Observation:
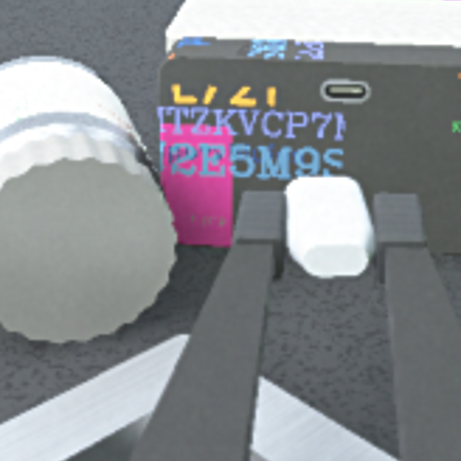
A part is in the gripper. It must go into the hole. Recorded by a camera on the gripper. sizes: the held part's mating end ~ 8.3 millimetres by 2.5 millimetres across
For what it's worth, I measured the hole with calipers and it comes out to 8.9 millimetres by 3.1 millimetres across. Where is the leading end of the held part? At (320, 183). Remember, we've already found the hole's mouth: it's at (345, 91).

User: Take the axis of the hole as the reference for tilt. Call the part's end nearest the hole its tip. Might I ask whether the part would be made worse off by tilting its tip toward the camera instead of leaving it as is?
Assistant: No

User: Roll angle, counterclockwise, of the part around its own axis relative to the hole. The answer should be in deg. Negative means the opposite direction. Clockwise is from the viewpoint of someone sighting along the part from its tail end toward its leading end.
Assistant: 1.1

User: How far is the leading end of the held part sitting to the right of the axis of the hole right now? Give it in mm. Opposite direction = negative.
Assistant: -4

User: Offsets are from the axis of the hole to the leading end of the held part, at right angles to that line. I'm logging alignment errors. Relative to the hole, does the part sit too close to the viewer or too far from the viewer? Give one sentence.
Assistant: It sits too far from the viewer.
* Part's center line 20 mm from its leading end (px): (328, 222)
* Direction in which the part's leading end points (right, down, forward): [-0.05, -0.30, 0.95]
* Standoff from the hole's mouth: 43 mm
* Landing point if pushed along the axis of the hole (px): (324, 100)
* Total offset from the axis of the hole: 5 mm
